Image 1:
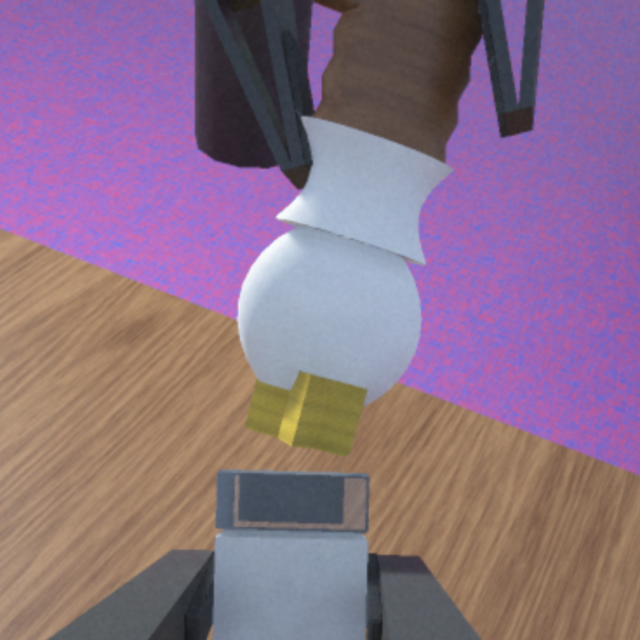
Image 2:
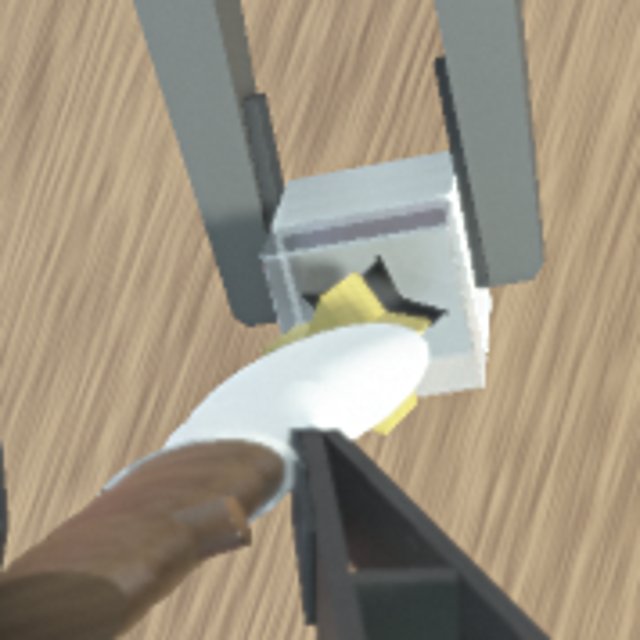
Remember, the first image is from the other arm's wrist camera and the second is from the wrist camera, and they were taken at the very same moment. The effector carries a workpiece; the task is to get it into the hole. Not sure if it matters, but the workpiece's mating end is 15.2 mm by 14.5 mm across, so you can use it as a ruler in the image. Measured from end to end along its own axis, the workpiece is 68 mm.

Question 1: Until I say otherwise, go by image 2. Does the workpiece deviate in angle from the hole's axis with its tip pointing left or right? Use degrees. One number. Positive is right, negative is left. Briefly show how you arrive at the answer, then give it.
Tip at (368, 343)
50 mm back along its center line: (145, 531)
If it were straight, that would be at (312, 619)
The difference has a component of 181.9 px left
At about 12.39 px/mm, that's 181.9 / 12.39 = 14.7 mm
Its rear end leans asin(14.7 / 50) = 17° that way, so its tip points right
Answer: +17
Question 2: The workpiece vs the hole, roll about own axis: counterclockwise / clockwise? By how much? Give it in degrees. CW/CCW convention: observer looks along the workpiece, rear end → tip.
Counterclockwise, 16°
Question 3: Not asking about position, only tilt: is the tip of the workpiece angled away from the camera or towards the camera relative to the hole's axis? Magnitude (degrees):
Away, 4°
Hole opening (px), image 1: (297, 474)
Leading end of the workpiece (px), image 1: (298, 441)
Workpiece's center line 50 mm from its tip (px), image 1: (396, 81)
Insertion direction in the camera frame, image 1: [-0.03, 1.00, 0.00]
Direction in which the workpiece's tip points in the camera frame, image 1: [-0.27, 0.95, 0.17]
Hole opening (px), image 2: (372, 324)
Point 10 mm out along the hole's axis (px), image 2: (363, 366)
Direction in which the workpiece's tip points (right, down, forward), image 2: [0.46, -0.28, 0.84]
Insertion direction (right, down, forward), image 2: [0.19, -0.42, 0.89]
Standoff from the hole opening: 4.7 mm
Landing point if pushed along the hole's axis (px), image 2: (372, 324)
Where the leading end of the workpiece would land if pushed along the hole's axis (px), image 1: (297, 474)
